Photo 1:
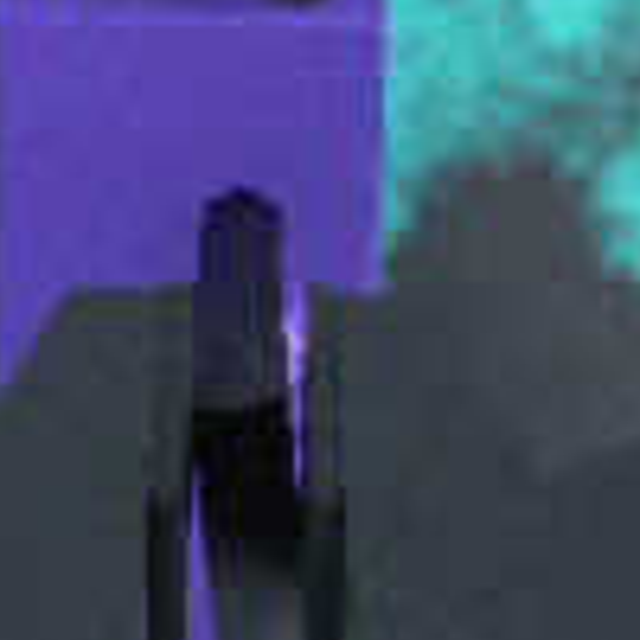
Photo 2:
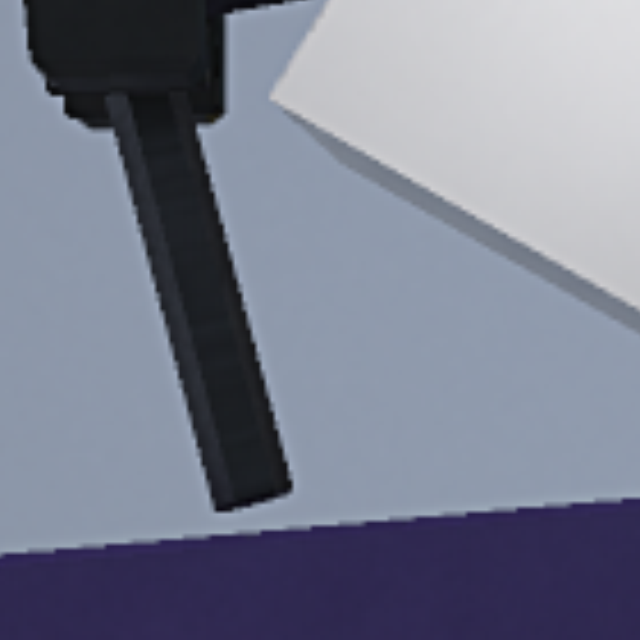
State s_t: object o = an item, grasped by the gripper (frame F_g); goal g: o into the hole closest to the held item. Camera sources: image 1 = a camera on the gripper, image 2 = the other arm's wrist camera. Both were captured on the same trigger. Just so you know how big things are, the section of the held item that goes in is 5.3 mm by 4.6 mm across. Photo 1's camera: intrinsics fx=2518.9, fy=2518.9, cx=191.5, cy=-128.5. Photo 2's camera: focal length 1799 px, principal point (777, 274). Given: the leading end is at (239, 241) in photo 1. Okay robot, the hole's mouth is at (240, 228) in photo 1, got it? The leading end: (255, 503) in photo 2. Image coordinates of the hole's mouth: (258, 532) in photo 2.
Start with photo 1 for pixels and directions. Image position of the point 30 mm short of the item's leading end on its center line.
(242, 403)

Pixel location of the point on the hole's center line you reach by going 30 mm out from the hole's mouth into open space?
(234, 498)

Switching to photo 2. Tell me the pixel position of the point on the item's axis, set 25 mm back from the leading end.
(160, 148)

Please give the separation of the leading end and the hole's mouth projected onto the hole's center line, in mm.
2.0 mm

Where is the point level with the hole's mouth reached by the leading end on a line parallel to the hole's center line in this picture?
(256, 532)

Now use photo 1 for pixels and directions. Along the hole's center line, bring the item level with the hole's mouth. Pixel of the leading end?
(240, 226)

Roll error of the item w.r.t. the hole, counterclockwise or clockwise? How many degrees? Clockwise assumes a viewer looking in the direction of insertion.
Counterclockwise, 8°

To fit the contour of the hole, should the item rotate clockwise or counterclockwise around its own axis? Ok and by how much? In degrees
Clockwise, 8°

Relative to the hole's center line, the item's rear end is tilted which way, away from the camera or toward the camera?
Toward

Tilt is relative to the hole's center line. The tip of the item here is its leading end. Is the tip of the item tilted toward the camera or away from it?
away

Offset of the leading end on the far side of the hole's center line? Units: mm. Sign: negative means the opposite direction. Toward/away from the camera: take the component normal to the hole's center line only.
-0.1

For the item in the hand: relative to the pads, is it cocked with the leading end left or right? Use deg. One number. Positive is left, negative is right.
+1

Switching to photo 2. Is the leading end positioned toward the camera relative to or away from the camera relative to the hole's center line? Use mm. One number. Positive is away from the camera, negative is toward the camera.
0.0
